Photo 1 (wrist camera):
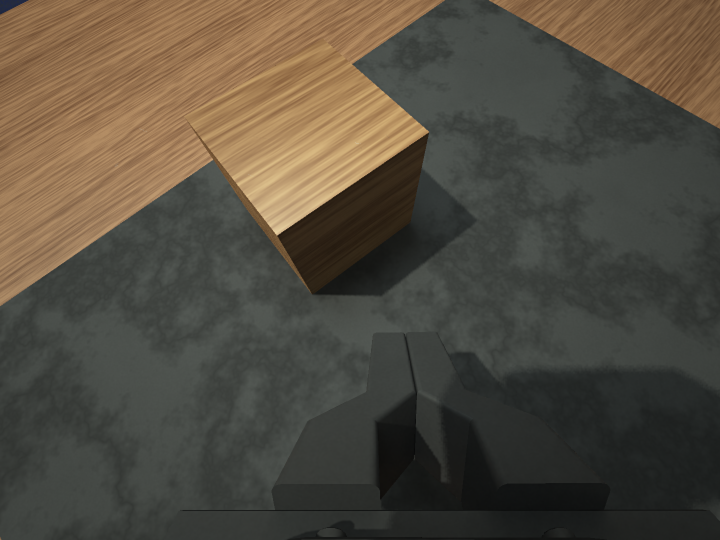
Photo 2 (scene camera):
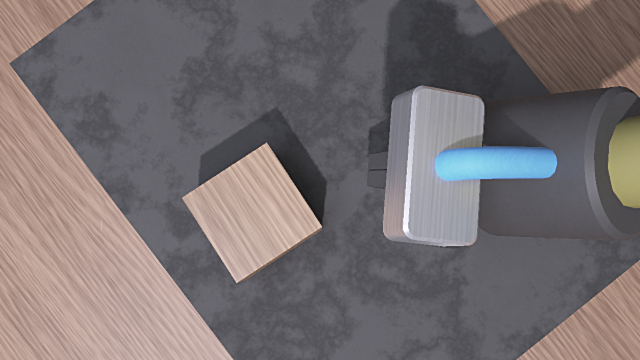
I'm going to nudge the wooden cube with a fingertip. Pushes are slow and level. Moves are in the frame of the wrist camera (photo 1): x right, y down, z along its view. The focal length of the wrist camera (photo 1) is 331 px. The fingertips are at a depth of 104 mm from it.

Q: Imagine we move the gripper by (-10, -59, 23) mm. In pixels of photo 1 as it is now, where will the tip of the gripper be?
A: (369, 193)

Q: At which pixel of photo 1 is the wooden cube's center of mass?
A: (317, 178)

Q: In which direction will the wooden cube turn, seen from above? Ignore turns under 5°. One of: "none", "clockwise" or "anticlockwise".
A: anticlockwise

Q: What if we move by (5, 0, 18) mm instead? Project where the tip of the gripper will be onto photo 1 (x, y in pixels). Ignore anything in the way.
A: (410, 350)

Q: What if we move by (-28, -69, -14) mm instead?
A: (308, 124)

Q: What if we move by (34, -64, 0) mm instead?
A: (512, 159)

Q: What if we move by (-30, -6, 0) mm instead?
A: (310, 346)

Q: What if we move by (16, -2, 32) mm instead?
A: (432, 337)
